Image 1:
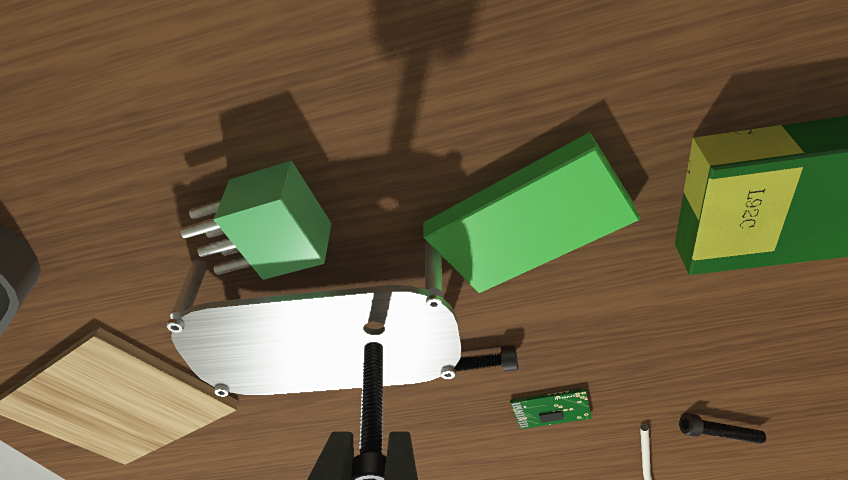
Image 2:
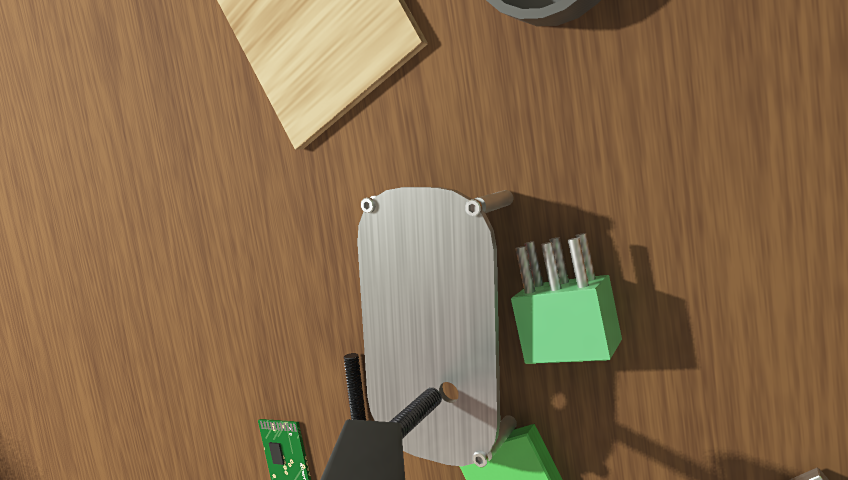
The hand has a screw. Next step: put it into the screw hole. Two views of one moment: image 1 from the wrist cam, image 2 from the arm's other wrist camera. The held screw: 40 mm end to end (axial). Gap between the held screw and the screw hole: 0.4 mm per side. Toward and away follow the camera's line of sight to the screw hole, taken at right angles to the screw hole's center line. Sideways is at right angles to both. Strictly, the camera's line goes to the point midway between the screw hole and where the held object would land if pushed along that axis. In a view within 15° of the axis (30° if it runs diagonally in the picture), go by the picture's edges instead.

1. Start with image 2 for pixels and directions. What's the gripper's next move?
Swing the screw's back end 2° nearer to the camera, pivoting on its tip. Shift the screw 2.1 mm toward the bottom of the picture and 1.6 mm nearer to the camera. Then slide it straight in.
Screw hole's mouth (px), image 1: (374, 328)
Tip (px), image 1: (373, 346)
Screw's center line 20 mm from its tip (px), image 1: (372, 408)
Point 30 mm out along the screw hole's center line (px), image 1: (366, 420)
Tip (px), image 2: (433, 395)
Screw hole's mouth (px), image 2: (448, 392)
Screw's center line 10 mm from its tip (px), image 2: (416, 411)
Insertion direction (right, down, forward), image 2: [0.49, -0.18, 0.85]
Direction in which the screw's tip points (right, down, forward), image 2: [0.50, -0.21, 0.84]
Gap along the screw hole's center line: 4.7 mm
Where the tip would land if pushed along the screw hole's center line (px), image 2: (441, 389)
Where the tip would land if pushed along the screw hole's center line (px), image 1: (374, 334)
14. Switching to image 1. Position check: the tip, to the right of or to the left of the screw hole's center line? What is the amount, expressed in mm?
0.3 mm right
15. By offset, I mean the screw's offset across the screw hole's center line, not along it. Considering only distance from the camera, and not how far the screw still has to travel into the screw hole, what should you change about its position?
Move it closer to the camera
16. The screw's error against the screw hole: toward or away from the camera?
Away
